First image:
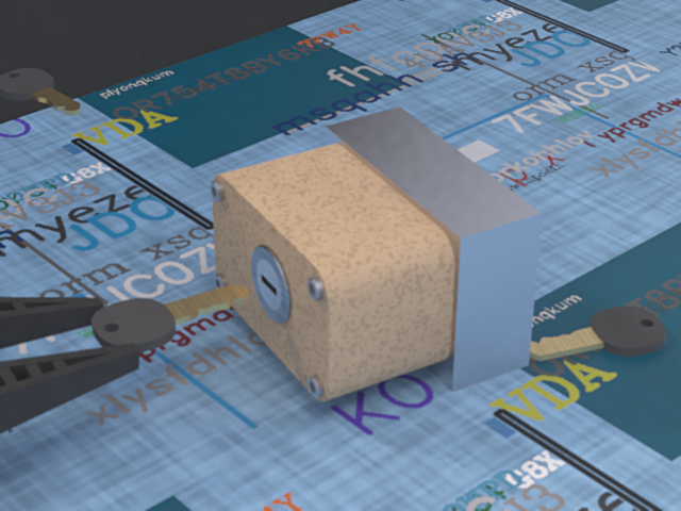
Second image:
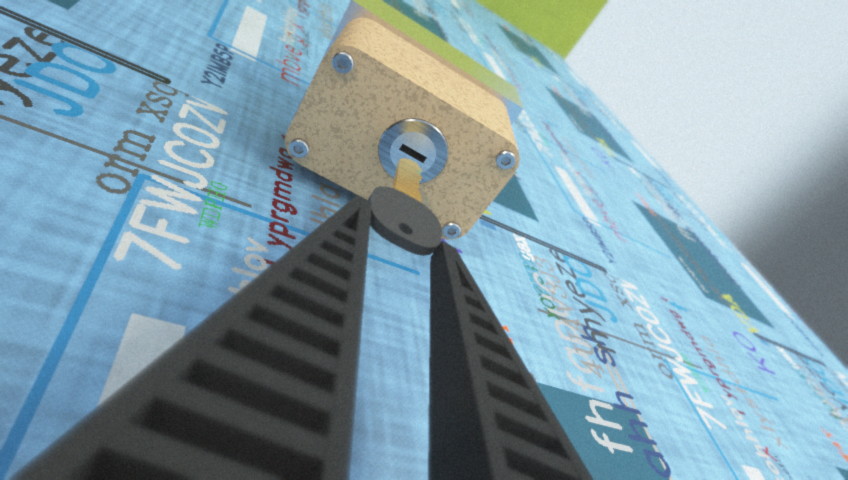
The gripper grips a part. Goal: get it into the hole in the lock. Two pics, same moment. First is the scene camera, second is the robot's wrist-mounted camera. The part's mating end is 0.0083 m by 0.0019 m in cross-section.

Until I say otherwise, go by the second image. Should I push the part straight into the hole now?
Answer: Yes. It's lined up and straight, so guide it straight in.
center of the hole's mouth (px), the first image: (268, 284)
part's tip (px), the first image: (246, 292)
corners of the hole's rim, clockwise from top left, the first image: (261, 273), (276, 289), (276, 296), (261, 280)
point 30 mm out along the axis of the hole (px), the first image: (167, 315)
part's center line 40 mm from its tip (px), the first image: (107, 333)
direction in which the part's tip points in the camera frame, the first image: [0.87, -0.25, 0.42]
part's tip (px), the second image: (411, 163)
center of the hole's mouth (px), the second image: (413, 153)
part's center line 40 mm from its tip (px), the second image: (402, 235)
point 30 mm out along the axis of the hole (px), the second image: (407, 201)
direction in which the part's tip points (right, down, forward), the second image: [0.04, -0.55, 0.83]
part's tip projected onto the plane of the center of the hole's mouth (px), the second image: (412, 153)
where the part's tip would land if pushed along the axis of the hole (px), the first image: (268, 285)
